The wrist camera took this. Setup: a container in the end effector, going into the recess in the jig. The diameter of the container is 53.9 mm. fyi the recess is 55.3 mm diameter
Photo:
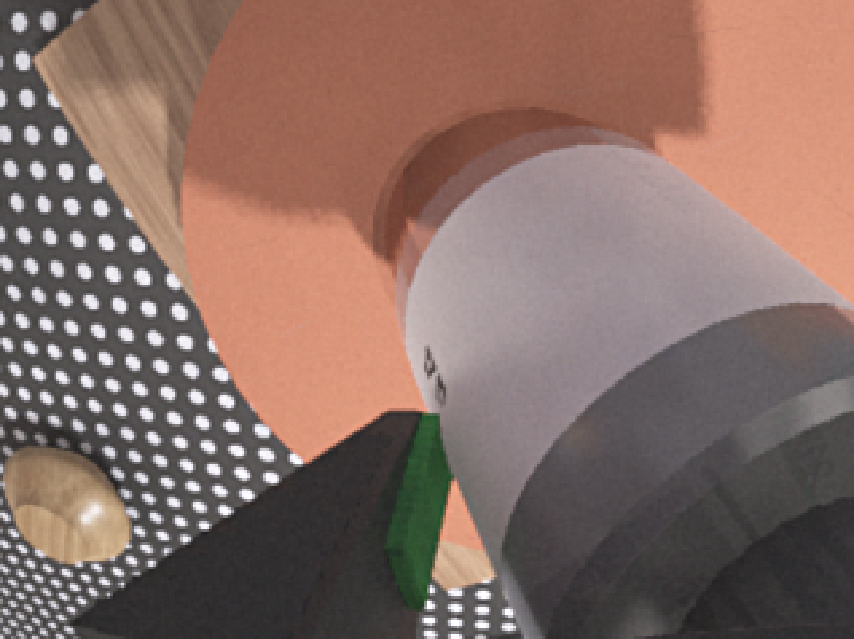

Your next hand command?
Tilt the container's rear end 21 degrees left, pivoting on its leading end. Shift the container 4.8 mm left and 4.6 mm away from the camera. Then guide it straight in.
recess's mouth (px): (525, 250)
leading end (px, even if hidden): (551, 276)
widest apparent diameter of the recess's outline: 288 px
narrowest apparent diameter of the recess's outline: 254 px
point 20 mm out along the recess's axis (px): (520, 308)
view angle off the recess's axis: 29 degrees
